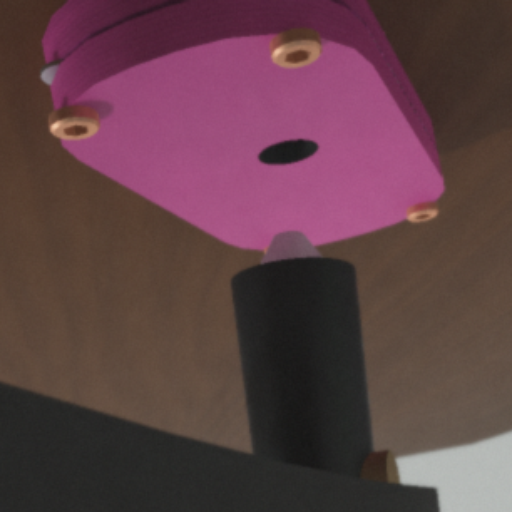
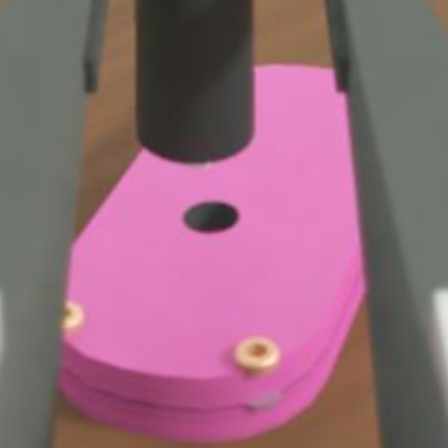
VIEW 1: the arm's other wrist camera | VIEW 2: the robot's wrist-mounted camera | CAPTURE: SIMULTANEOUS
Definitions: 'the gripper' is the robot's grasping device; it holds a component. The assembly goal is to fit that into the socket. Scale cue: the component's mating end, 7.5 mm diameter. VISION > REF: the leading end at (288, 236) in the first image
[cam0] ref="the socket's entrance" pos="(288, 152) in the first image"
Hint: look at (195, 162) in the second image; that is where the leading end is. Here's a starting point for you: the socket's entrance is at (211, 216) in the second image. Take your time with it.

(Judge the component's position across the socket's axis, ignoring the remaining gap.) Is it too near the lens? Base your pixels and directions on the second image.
Yes

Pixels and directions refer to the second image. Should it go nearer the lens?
No

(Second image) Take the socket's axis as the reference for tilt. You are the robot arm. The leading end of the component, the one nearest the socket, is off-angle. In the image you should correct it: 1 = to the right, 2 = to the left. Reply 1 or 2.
1

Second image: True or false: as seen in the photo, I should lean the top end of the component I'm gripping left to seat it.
True

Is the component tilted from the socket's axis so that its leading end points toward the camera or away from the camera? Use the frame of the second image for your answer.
away

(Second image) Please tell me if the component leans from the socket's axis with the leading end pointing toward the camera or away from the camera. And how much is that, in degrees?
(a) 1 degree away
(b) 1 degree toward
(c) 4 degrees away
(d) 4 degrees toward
c
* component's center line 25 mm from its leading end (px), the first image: (312, 439)
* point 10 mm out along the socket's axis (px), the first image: (303, 228)
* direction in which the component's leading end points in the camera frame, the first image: [-0.12, -0.99, 0.08]
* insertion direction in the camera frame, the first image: [-0.19, -0.98, 0.06]
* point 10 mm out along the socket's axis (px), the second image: (207, 153)
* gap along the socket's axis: 12.2 mm
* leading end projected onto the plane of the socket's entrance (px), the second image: (200, 240)
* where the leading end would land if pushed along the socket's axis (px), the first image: (269, 139)

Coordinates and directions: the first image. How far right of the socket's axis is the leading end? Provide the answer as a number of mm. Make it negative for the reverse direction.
-2.0

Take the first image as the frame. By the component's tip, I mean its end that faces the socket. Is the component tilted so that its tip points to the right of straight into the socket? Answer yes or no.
yes

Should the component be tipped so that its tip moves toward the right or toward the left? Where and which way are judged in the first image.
Its tip should move toward the left.
